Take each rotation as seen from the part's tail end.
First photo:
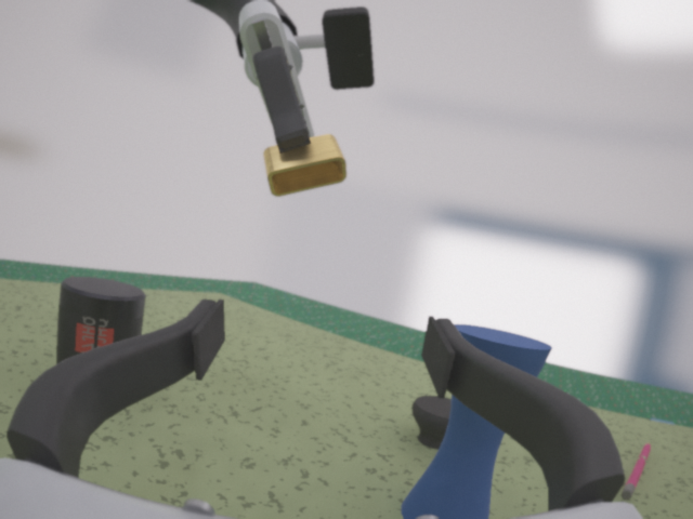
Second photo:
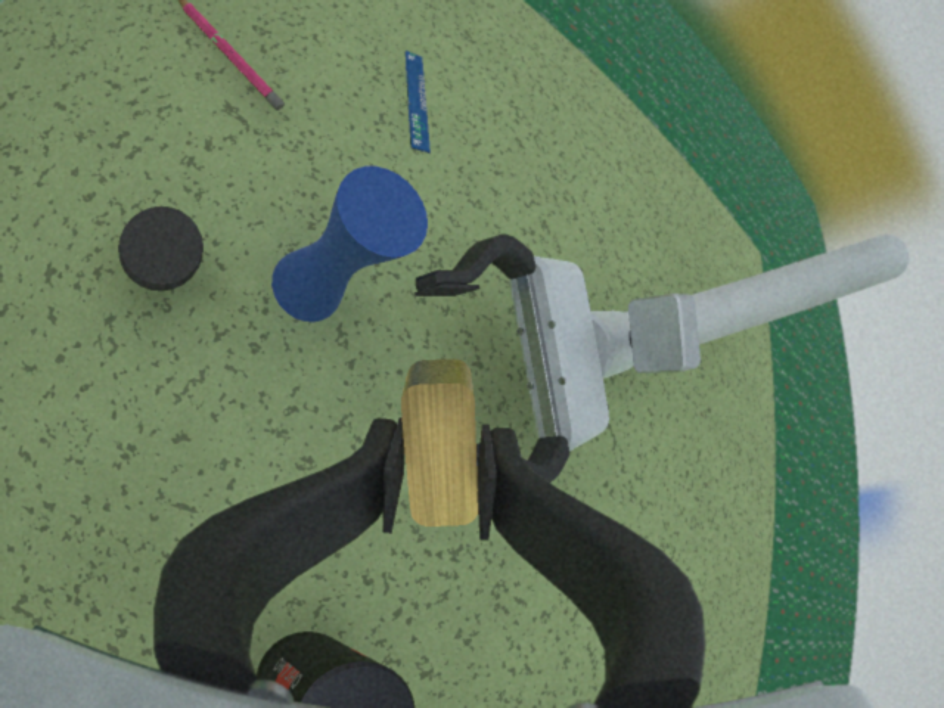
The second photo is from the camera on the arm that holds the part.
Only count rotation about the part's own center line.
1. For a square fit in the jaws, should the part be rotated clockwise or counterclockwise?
clockwise
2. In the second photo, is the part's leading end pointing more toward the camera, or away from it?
away
